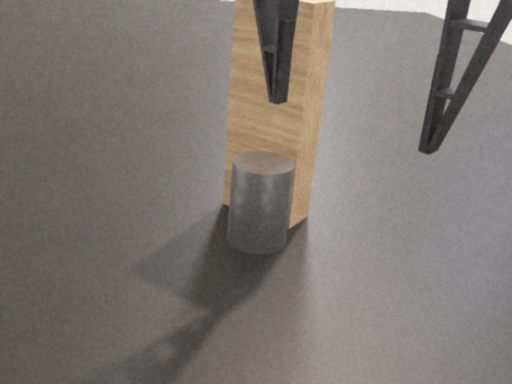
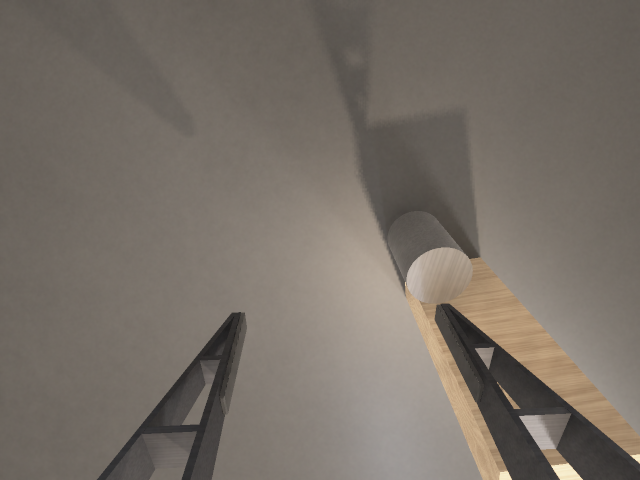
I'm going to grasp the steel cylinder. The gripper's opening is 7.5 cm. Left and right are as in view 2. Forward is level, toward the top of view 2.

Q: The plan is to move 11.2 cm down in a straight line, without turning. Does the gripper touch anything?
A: Yes
